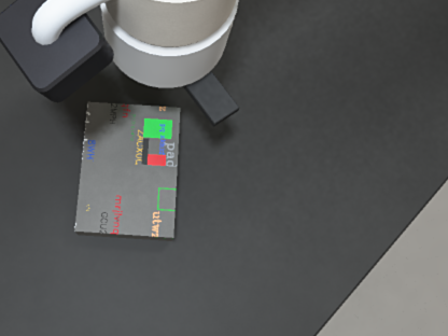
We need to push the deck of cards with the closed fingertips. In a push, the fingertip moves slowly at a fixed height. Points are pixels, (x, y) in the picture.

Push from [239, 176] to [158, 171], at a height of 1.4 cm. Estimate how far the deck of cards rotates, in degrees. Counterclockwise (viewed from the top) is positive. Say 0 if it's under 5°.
0
